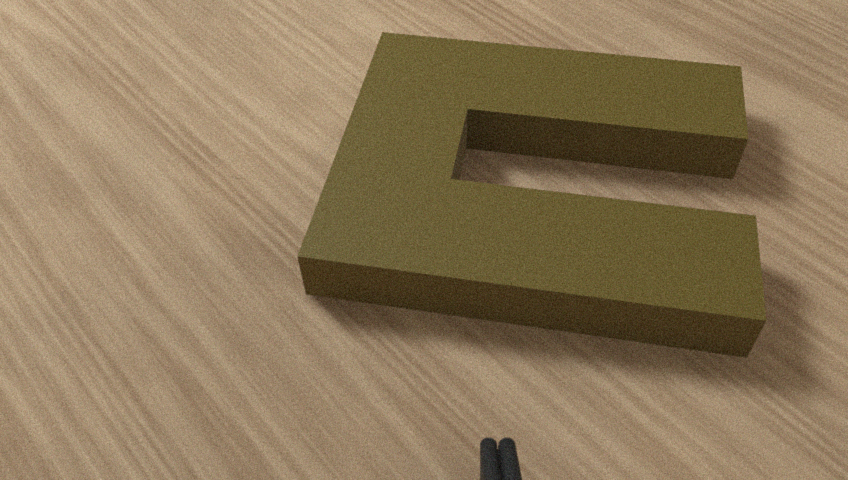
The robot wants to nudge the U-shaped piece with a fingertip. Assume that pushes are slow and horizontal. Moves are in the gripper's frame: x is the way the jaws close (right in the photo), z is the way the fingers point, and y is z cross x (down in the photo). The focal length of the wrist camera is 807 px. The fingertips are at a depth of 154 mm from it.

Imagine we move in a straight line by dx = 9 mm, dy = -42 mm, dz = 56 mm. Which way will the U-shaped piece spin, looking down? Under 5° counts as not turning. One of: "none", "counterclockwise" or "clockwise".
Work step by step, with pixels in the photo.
The push goes from [497, 468] to [519, 200].
In the photo, it goes mostly up.
The center of mass is at [523, 170].
The push's line passes through the center of mass.
Pushing up, through the center of mass, slides it with almost no turn.
Answer: none

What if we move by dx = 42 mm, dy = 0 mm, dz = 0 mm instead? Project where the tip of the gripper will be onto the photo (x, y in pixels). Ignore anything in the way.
[720, 468]

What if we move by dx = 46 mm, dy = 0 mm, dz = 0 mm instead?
[740, 468]

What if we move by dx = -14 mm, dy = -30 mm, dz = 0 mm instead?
[424, 317]
